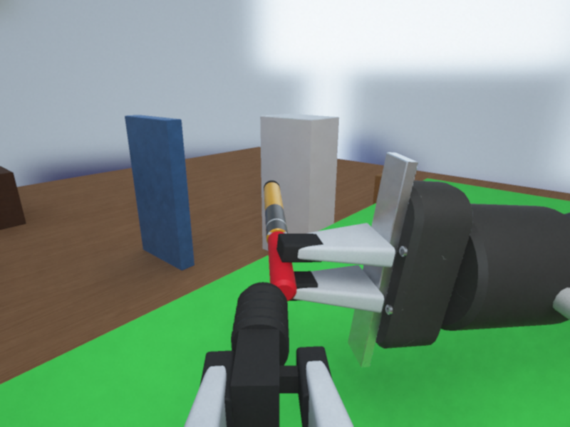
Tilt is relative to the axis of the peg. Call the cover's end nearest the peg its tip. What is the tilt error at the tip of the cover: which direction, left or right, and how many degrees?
Right, 3°

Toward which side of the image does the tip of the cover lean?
Right

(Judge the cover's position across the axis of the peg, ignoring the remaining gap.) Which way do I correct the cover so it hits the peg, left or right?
right

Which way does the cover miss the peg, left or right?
left

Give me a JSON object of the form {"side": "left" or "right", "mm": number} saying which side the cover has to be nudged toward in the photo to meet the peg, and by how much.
{"side": "right", "mm": 9.4}

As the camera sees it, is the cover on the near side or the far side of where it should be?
the far side

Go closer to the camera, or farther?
Closer.

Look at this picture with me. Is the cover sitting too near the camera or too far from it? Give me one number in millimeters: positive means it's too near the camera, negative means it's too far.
-2.3 mm
